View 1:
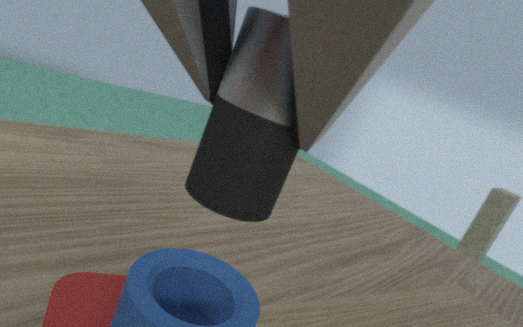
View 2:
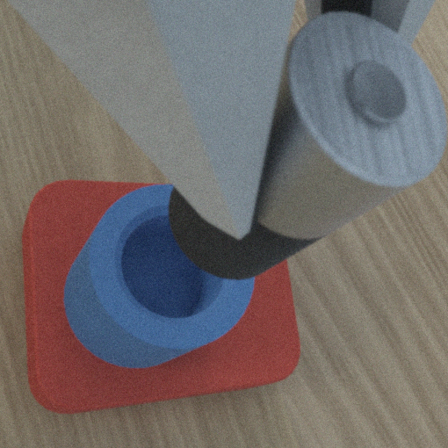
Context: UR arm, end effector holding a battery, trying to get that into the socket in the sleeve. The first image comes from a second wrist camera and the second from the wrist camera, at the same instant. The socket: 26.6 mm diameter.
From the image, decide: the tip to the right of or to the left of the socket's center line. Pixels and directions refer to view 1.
left
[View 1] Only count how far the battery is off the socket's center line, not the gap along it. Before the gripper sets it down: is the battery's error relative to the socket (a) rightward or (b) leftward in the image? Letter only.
b
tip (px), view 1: [228, 198]
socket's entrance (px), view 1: [196, 288]
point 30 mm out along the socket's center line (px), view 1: [230, 203]
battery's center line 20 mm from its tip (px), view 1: [253, 134]
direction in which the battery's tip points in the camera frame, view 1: [-0.37, 0.90, 0.25]
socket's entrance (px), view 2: [177, 263]
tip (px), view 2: [229, 218]
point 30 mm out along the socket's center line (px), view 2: [223, 223]
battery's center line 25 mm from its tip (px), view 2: [287, 169]
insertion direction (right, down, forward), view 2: [-0.47, 0.29, 0.83]
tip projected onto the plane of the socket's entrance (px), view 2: [181, 260]
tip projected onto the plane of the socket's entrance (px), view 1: [193, 286]
